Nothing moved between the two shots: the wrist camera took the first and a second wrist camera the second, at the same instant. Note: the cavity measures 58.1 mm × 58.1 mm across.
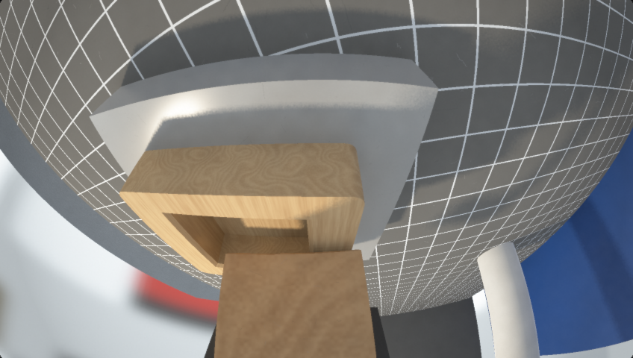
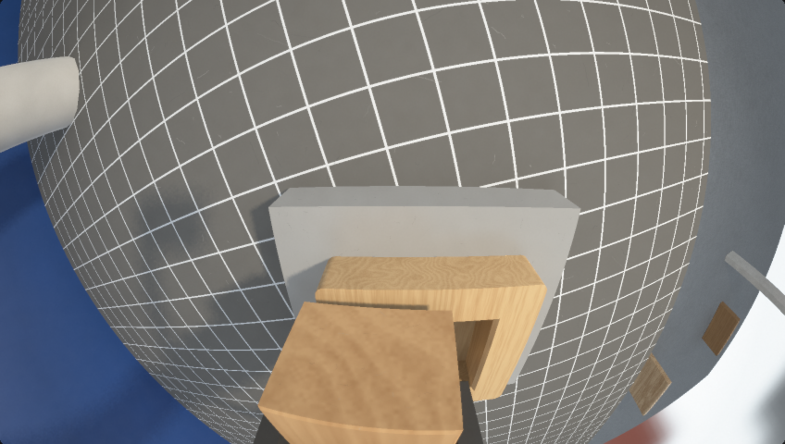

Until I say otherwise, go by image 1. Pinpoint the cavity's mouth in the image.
[248, 251]
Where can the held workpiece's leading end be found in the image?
[297, 274]
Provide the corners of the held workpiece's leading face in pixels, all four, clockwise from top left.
[228, 252], [358, 249], [345, 286], [258, 288]
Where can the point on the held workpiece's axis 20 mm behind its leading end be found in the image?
[298, 311]
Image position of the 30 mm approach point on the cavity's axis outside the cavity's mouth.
[239, 313]
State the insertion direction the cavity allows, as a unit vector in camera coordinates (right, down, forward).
[0.01, -0.75, 0.66]
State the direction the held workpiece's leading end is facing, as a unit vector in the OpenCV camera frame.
[-0.05, -0.73, 0.69]
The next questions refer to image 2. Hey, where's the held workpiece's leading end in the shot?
[379, 351]
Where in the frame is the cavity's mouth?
[425, 364]
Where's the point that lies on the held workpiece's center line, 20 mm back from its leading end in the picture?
[373, 389]
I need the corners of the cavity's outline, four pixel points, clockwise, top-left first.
[363, 325], [494, 322], [471, 389], [371, 392]
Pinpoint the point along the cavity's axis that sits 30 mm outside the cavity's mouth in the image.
[429, 417]
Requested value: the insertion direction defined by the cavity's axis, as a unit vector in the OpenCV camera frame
[0.02, -0.42, 0.91]
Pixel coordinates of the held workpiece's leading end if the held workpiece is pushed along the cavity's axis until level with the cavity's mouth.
[379, 343]
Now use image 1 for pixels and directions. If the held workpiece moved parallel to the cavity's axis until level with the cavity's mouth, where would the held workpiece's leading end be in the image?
[298, 266]
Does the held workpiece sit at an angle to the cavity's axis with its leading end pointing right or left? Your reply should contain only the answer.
left
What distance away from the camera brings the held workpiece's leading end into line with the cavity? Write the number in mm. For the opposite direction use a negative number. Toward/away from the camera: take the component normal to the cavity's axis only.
-12.2
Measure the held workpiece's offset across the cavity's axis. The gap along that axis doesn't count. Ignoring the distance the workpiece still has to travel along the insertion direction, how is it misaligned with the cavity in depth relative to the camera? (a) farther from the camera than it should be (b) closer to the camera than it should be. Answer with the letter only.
a
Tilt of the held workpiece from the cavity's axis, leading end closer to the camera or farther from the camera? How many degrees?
2.7 degrees farther
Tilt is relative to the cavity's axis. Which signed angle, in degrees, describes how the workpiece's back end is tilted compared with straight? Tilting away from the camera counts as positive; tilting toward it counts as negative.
-2.7°
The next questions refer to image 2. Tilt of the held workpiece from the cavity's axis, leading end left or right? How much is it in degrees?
3.6 degrees right
